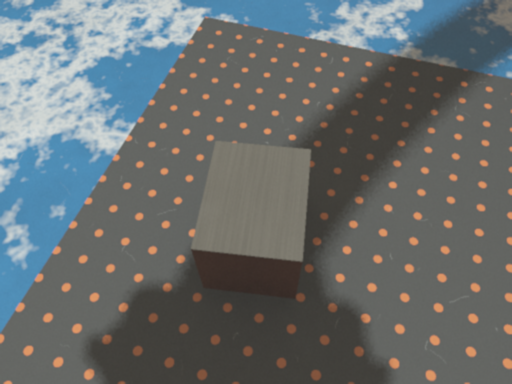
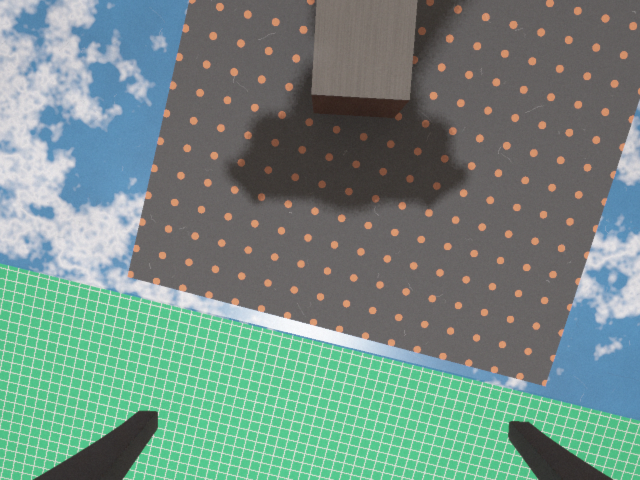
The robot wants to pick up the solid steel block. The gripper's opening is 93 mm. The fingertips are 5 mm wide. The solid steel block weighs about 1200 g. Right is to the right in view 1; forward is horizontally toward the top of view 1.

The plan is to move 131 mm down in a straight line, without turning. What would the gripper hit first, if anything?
Nothing
